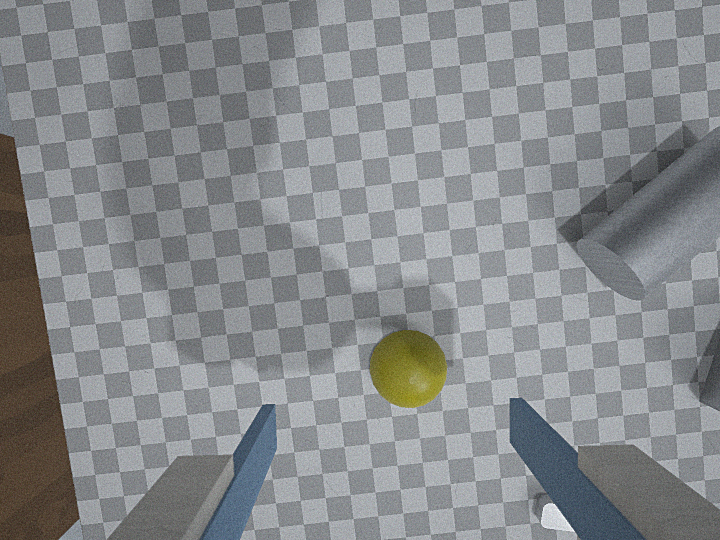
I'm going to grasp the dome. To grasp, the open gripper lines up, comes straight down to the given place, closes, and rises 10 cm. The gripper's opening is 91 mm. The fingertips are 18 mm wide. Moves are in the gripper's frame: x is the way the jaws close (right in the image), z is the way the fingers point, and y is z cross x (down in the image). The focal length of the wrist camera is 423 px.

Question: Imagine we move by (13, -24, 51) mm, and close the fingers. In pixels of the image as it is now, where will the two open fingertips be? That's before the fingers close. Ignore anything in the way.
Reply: (321, 334) and (500, 330)

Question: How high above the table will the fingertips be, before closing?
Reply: 10 mm

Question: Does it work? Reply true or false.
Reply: false
